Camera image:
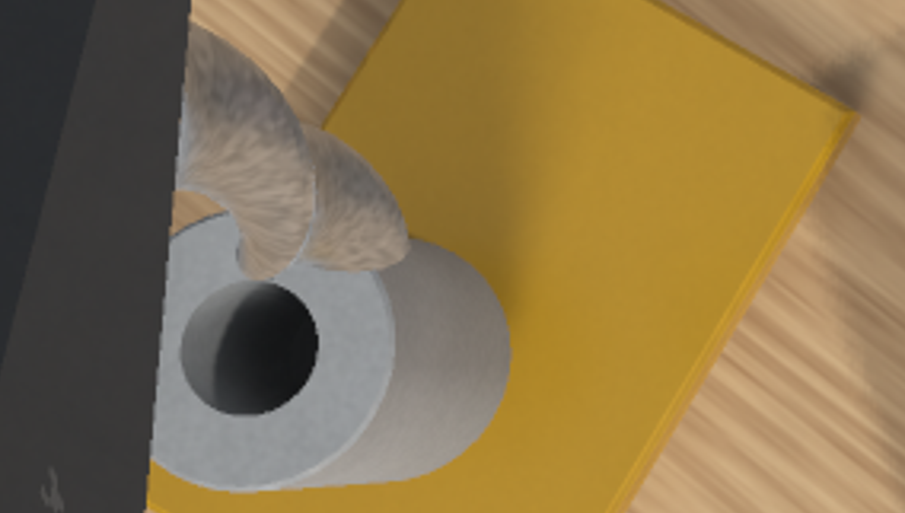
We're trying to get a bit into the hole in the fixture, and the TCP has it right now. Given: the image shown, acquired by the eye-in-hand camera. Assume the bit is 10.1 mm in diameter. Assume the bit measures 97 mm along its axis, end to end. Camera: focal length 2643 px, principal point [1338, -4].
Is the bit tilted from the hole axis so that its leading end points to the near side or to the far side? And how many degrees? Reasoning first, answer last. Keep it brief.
Leading end at [333, 236]
30 mm back along its center line: [199, 139]
If it were straight, that would be at [155, 198]
The difference has a component of 29.3 px to the near side
At about 18.48 px/mm, that's 29.3 / 18.48 = 1.6 mm
Its rear end leans asin(1.6 / 30) = 3° that way, so its leading end points to the far side
=> far side, 3°

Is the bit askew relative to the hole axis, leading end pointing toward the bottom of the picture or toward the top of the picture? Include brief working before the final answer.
Leading end at [333, 236]
30 mm back along its center line: [199, 139]
If it were straight, that would be at [155, 198]
The difference has a component of 64.1 px toward the top of the picture
At about 18.44 px/mm, that's 64.1 / 18.44 = 3.5 mm
Its rear end leans asin(3.5 / 30) = 7° that way, so its leading end points toward the bottom of the picture
=> down

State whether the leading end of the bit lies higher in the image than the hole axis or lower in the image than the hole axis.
higher

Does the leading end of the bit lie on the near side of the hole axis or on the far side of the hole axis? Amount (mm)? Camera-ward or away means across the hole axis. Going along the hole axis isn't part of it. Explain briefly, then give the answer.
Leading end at [333, 236], hole at [249, 348]
Gap along the axis ≈ 28.8 mm
Pushed straight in, it lands at [455, 262]
Its miss has a component of 186.0 px to the near side
Scale that way ≈ 13.25 px/mm
Offset = 186.0 / 13.25 = 14.0 mm
=> near side, 14.0 mm

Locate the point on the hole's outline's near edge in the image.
[317, 357]

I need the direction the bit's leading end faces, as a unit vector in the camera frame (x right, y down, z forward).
[-0.12, 0.26, 0.96]

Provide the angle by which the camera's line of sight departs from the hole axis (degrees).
19°

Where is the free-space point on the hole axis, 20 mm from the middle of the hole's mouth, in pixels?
[145, 339]

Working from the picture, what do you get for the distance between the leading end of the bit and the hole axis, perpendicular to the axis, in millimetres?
16.4 mm
